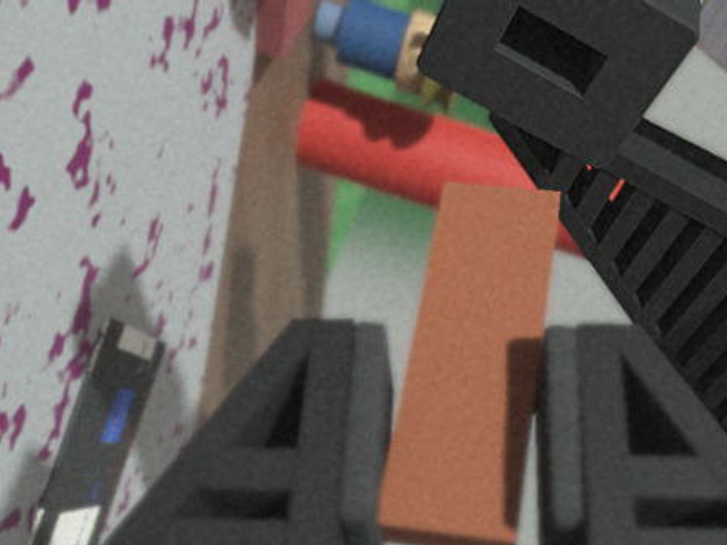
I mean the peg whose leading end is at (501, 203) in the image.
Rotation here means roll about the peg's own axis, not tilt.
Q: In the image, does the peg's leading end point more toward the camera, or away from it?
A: Away
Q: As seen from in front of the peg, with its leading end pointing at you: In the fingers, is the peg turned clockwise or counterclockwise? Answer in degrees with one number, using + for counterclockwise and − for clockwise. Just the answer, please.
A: -3
